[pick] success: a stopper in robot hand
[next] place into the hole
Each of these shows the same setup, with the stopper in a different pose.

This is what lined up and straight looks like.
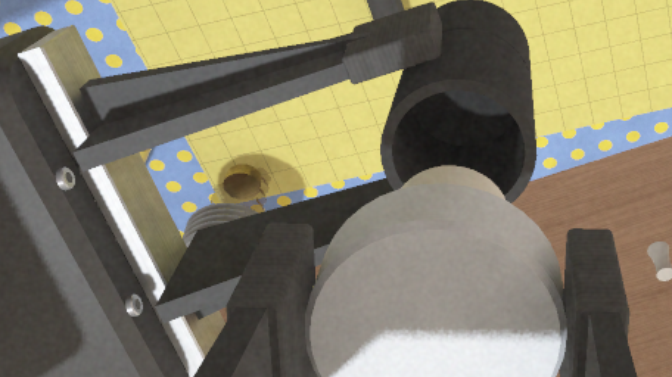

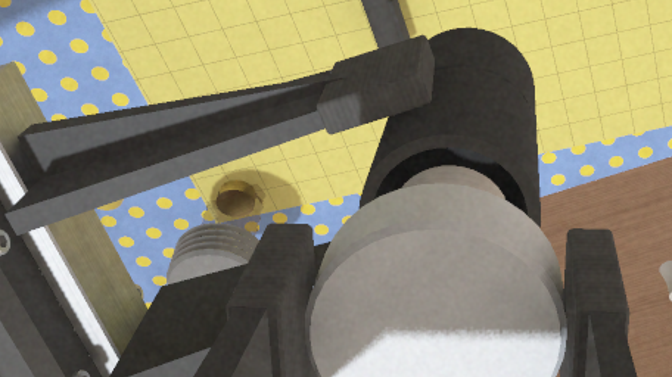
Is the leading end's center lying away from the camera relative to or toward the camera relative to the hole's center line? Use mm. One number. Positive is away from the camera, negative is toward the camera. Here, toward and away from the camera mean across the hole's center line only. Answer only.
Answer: 0.1
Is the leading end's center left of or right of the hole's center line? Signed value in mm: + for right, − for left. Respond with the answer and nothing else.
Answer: 0.1
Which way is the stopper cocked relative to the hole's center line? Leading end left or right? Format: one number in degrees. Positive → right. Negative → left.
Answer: -0.6
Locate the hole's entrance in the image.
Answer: (450, 218)

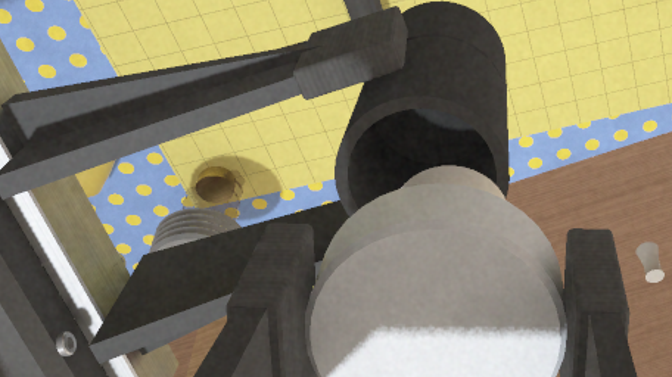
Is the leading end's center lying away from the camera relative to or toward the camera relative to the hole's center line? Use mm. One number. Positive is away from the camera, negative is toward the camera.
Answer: 2.9
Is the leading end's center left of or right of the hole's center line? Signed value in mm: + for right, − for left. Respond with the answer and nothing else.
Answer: 6.1
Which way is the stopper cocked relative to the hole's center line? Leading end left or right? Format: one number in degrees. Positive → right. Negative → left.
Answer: 0.8
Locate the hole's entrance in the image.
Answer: (422, 177)

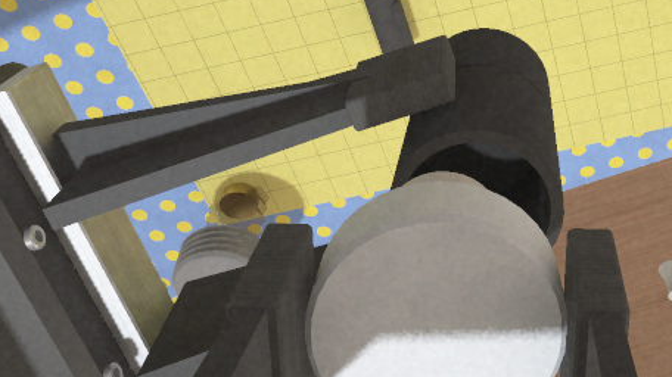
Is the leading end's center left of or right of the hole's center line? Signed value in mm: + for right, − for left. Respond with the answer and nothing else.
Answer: -5.8
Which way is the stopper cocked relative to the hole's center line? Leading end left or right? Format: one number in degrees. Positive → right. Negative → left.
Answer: -2.4
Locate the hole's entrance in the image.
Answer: (476, 211)

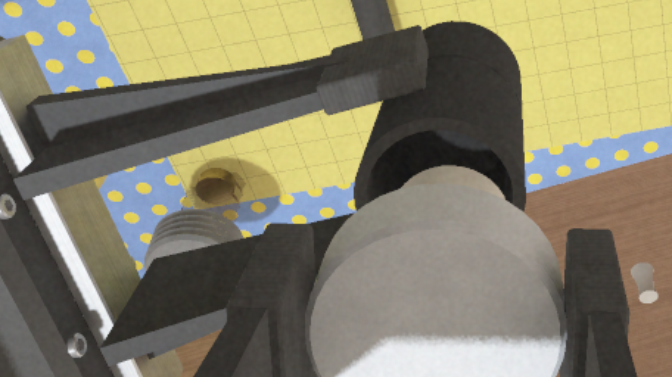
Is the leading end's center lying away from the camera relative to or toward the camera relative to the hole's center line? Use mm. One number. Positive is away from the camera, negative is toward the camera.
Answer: -1.2
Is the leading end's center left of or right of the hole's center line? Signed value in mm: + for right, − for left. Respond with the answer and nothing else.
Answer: 2.5
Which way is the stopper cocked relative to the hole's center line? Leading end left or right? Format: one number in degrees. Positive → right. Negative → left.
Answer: 0.0
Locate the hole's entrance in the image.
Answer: (440, 197)

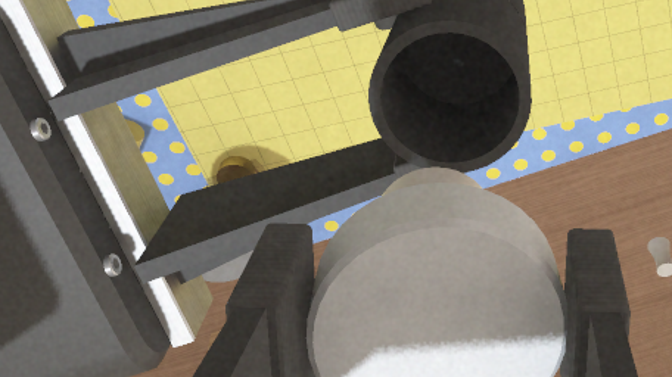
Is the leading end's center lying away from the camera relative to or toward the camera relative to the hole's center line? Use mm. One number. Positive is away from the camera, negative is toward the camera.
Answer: 14.1
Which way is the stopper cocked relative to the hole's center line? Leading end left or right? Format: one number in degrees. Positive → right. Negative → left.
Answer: -5.8
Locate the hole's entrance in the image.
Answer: (450, 99)

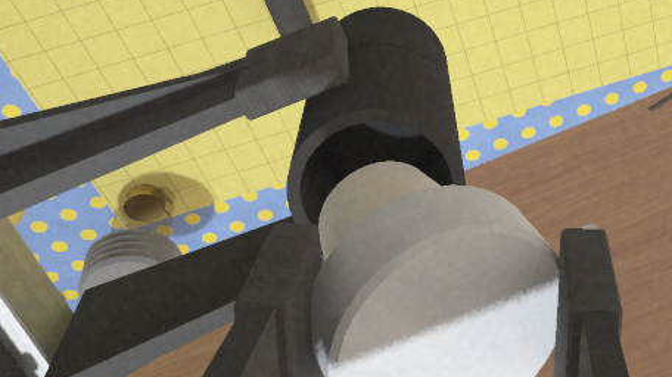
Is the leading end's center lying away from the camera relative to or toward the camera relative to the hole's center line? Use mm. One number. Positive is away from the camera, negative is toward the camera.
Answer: -0.2
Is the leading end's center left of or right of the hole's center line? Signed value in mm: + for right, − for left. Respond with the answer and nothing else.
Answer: 0.4
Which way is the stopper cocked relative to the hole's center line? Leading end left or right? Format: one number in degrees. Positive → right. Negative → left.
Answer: -19.9
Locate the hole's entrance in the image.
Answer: (377, 190)

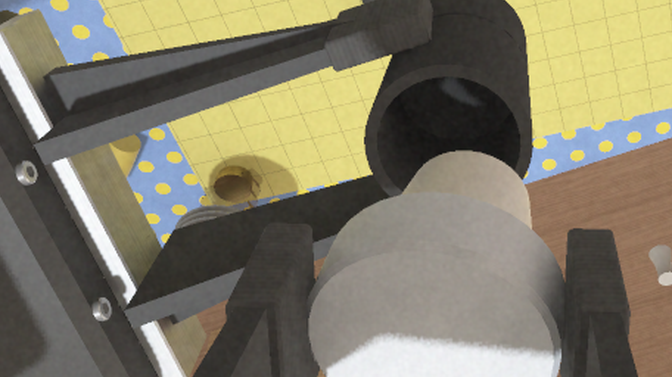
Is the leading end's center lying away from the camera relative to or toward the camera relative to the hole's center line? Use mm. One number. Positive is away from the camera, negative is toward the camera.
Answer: 2.7
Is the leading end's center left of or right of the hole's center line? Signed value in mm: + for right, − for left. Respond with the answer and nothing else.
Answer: 5.1
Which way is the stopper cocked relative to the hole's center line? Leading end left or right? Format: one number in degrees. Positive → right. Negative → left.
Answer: 6.0
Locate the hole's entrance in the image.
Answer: (448, 144)
